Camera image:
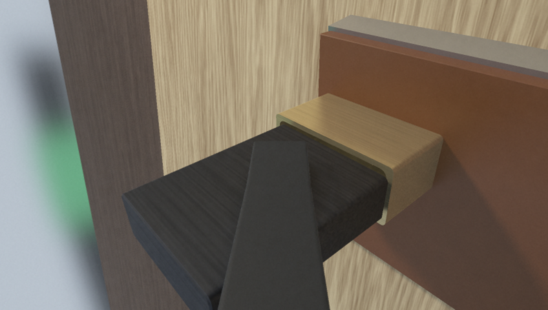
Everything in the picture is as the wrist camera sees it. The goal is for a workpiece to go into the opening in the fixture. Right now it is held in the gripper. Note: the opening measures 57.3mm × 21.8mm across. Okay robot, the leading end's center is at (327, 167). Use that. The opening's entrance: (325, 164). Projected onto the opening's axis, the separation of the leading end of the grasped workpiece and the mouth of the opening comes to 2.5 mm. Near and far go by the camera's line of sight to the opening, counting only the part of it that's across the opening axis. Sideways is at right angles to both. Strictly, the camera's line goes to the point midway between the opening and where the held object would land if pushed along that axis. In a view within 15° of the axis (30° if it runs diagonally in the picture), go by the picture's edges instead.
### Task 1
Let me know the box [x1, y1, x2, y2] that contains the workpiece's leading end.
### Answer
[282, 124, 388, 219]
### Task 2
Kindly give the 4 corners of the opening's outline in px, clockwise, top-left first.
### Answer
(279, 119), (387, 172), (380, 219), (280, 159)
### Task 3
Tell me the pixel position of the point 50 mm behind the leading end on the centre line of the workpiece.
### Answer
(224, 225)
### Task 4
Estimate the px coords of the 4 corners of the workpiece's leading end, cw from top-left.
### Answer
(282, 124), (388, 178), (381, 219), (283, 159)
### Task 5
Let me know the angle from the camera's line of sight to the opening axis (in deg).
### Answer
51°
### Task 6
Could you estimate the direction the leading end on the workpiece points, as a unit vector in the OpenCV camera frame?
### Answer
[0.76, -0.37, 0.54]
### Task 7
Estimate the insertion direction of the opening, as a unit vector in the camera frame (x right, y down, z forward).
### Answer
[0.76, -0.37, 0.54]
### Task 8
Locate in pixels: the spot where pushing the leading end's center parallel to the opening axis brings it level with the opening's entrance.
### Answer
(332, 165)
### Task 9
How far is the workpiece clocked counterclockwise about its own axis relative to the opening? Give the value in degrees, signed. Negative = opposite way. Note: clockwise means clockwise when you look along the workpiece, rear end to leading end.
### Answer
-1
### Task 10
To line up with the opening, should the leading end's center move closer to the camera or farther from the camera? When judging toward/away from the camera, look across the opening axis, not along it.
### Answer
Farther
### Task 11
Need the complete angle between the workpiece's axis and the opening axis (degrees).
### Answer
0°
